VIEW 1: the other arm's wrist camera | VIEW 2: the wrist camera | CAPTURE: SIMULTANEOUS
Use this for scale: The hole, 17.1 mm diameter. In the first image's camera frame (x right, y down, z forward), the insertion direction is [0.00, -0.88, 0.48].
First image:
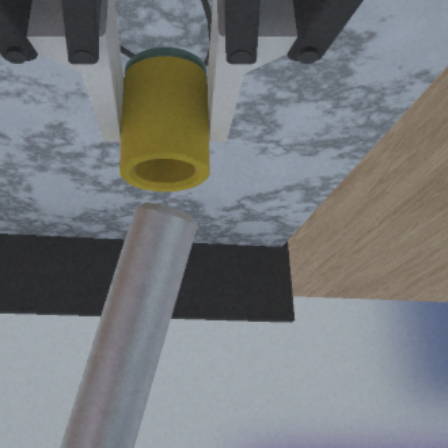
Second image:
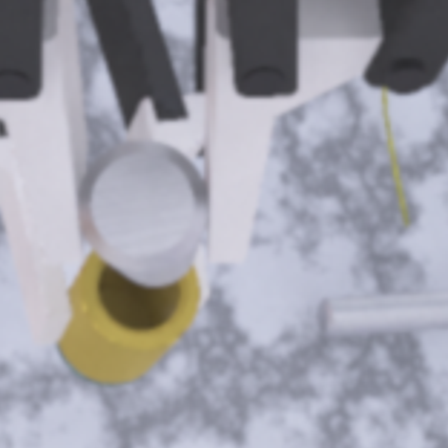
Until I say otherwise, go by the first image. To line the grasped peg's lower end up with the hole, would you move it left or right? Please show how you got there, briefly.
Leading end at (168,210), hole at (164,174)
Gap along the axis ≈ 12.6 mm
Pushed straight in, it lands at (168,166)
Its miss has a component of 3.5 px right
Scale that way ≈ 3.67 px/mm
Offset = 3.5 / 3.67 = 1.0 mm
=> Left

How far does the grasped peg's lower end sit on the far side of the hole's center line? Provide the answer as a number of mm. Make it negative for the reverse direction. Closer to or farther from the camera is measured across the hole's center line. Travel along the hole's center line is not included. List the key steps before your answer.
The first image: leading end at (168,210), hole at (164,174)
The second image: leading end at (154,242), hole at (141,287)
Let g be the gap along the axis, d the offset away from the first image's camera, and s the offset to the right in the first image
s ≈ 1.0 mm
In the first image it looks 9.3 mm out along the axis: 0.91 g + 0.42 d = 9.3
In the second image it looks 8.5 mm out along the axis: 0.36 g - 0.66 d + 0.66 s = 8.5
Solving: g = 12.5 mm, d = -5.0 mm
=> -5.0

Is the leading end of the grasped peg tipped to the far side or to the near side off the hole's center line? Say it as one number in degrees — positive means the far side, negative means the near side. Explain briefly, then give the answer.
If it were straight, the grasped peg would be seen about 68° from end-on
It's seen about 82° from end-on
Its tail end leans 82 - 68 = 14° to the far side, so its leading end points to the near side
=> -14

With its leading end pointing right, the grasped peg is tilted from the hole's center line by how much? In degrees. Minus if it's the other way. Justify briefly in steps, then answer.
Leading end at (168,210)
50 mm back along its center line: (108,411)
If it were straight, that would be at (166,423)
The difference has a component of 61.0 px left
At about 4.37 px/mm, that's 61.0 / 4.37 = 14.0 mm
Its tail end leans asin(14.0 / 50) = 16° that way, so its leading end points right
=> 16
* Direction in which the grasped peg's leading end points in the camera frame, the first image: [0.28, -0.93, 0.25]
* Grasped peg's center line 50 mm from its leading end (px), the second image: (149,225)
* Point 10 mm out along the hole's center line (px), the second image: (152,272)
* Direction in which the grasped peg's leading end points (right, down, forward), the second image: [0.01, 0.08, 1.00]
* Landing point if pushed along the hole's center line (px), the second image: (141,262)
